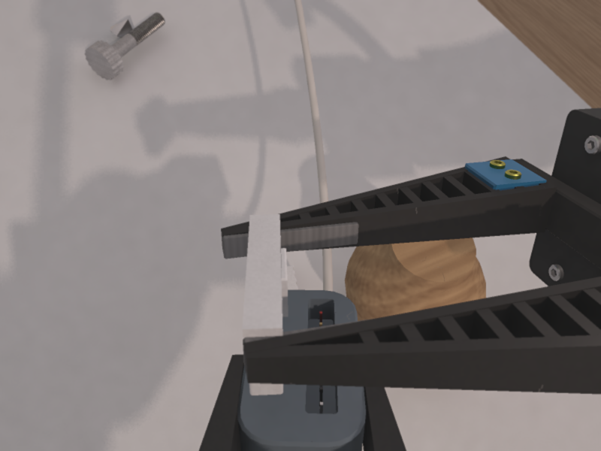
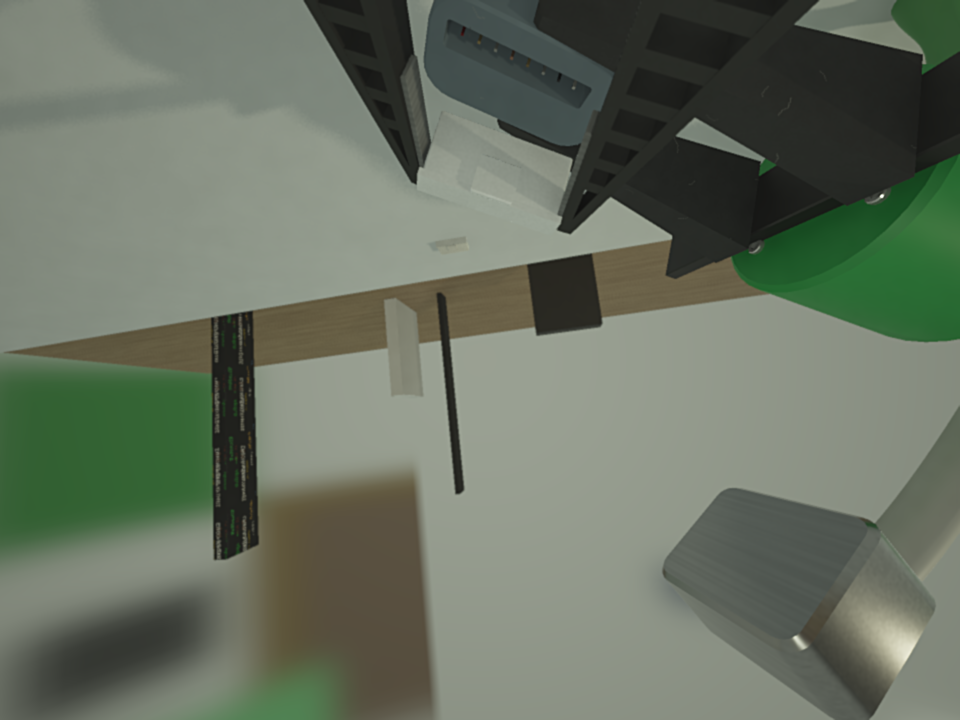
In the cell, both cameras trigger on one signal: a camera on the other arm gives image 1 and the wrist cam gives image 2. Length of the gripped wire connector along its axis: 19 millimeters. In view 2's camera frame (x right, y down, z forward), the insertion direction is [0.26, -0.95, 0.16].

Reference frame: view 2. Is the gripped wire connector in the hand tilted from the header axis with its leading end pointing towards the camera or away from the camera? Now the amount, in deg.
0°
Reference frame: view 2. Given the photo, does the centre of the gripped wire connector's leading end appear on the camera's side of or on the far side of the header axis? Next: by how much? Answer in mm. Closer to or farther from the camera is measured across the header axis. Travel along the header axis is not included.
13.0 mm to the far side
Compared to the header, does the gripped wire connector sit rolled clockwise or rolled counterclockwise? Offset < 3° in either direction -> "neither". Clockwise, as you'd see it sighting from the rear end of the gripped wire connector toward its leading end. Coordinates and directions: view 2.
Counterclockwise
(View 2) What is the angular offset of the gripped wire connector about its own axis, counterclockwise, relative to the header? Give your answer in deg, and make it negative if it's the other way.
4
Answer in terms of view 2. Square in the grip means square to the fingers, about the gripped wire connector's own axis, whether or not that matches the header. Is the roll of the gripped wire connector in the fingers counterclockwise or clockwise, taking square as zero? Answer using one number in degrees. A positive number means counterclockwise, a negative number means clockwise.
-11
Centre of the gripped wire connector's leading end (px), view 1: (267, 329)
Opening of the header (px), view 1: (321, 349)
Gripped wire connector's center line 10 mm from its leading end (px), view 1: (265, 297)
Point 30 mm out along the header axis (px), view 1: (324, 251)
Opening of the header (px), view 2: (518, 67)
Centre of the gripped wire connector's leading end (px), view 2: (506, 142)
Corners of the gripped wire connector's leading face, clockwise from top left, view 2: (441, 109), (573, 158), (564, 172), (439, 127)
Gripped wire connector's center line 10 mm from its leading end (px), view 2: (496, 175)
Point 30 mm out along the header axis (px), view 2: (486, 176)
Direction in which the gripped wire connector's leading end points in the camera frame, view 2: [0.26, -0.95, 0.16]
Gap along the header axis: 10.0 mm
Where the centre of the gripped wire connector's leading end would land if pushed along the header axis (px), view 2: (515, 111)
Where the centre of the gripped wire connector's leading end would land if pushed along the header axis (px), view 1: (268, 359)
